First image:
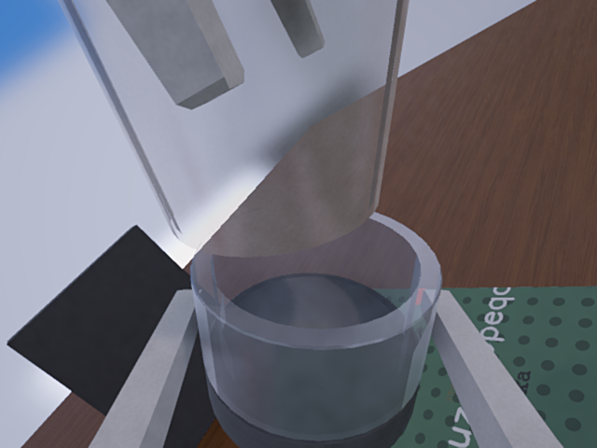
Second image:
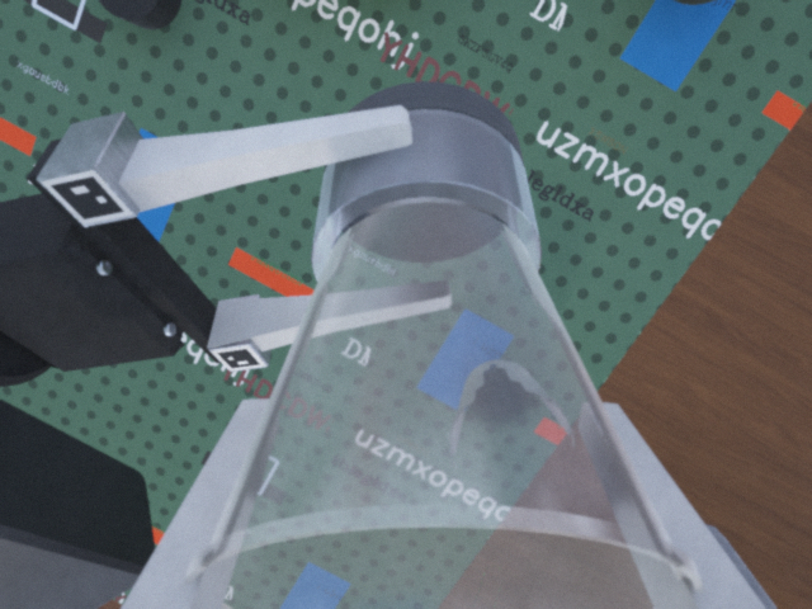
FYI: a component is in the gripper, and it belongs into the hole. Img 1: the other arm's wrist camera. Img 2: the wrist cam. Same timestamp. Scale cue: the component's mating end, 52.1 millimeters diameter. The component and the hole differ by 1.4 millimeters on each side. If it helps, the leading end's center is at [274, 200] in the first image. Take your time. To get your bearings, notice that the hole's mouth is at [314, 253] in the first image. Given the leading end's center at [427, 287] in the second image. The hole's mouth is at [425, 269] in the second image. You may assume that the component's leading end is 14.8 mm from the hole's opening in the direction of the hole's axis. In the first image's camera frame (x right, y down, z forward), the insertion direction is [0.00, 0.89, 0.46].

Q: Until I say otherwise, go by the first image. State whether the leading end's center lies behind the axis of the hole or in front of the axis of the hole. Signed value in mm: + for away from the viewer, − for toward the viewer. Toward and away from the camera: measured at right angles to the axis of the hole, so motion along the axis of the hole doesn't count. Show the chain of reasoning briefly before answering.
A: The first image: leading end at [274, 200], hole at [314, 253]
The second image: leading end at [427, 287], hole at [425, 269]
Let g be the gap along the axis, d the offset away from the first image's camera, and s the offset to the right in the first image
s ≈ -10.5 mm
In the first image it looks 13.1 mm out along the axis: 0.83 g + 0.55 d + 0.03 s = 13.1
In the second image it looks 0.4 mm across the axis (right is positive): 0.99 d + 0.16 s = 0.4
Solving: g = 14.8 mm, d = 2.1 mm
=> 2.1

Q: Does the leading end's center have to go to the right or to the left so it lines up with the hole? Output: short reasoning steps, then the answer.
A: Leading end at [274, 200], hole at [314, 253]
Gap along the axis ≈ 14.8 mm
Pushed straight in, it lands at [275, 249]
Its miss has a component of 38.8 px to the left
Scale that way ≈ 3.7 px/mm
Offset = 38.8 / 3.7 = 10.5 mm
=> right

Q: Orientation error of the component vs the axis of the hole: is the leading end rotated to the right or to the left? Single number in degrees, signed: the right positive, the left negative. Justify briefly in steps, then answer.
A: Leading end at [274, 200]
30 mm back along its center line: [255, 76]
If it were straight, that would be at [271, 75]
The difference has a component of 15.6 px to the left
At about 4.58 px/mm, that's 15.6 / 4.58 = 3.4 mm
Its back end leans asin(3.4 / 30) = 7° that way, so its leading end points to the right
=> 7

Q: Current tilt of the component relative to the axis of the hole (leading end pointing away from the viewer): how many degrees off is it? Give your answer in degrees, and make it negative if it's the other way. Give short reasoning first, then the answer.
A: Leading end at [274, 200]
30 mm back along its center line: [255, 76]
If it were straight, that would be at [271, 75]
The difference has a component of 0.4 px away from the viewer
At about 0.71 px/mm, that's 0.4 / 0.71 = 0.6 mm
Its back end leans asin(0.6 / 30) = 1° that way, so its leading end points toward the viewer
=> -1

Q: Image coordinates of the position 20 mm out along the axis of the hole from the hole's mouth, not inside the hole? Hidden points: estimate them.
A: [316, 184]

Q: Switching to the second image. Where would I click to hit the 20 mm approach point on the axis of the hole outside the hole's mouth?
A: [426, 328]

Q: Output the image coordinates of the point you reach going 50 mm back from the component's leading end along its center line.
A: [433, 482]

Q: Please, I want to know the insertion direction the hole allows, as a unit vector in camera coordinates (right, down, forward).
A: [0.01, -0.79, 0.61]

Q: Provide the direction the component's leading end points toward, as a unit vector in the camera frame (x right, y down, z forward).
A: [0.02, -0.72, 0.70]

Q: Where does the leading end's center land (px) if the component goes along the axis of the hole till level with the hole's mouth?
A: [426, 243]

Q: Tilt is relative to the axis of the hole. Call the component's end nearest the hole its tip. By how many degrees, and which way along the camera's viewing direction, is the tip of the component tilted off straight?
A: 7° away from the camera

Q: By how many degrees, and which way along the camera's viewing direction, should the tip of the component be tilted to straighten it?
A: 7° toward the camera
